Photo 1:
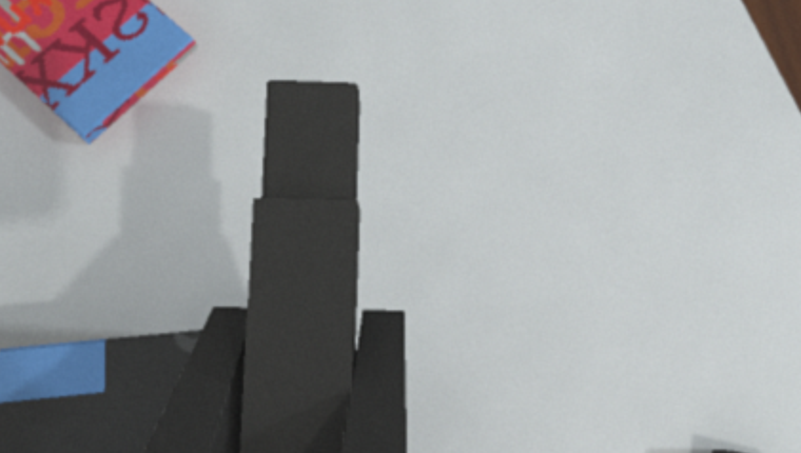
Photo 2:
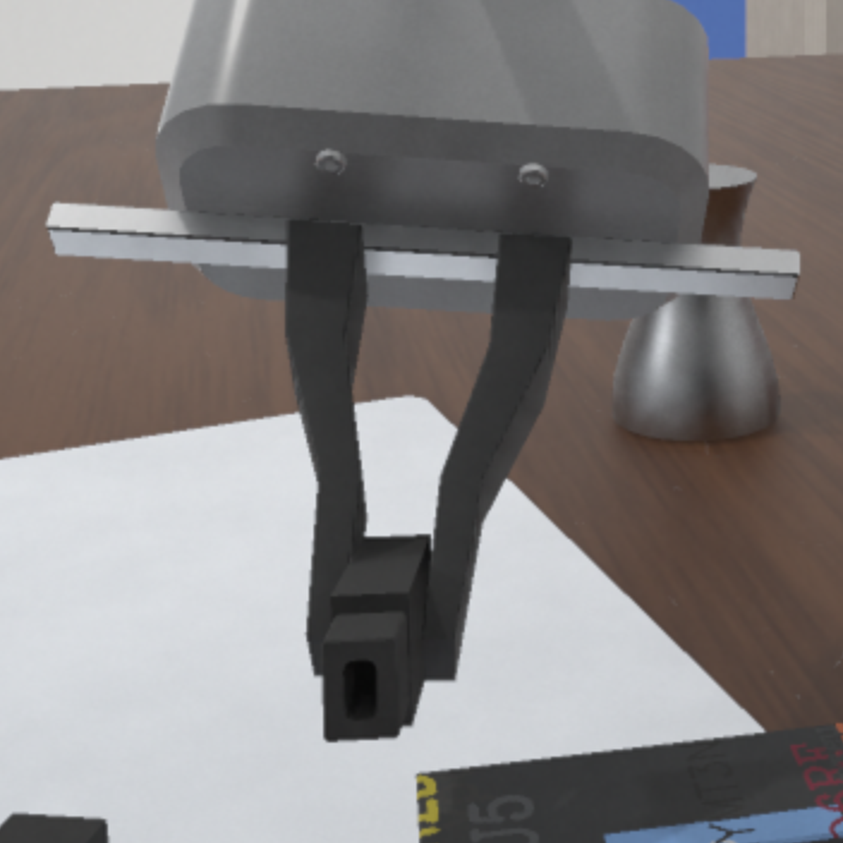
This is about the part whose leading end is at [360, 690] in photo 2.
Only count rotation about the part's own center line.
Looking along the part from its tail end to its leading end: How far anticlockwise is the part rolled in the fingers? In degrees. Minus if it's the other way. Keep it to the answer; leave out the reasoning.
-5

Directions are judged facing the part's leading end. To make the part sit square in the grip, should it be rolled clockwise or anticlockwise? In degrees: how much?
Clockwise, 5°

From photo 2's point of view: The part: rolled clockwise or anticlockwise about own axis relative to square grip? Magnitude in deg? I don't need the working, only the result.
Anticlockwise, 5°
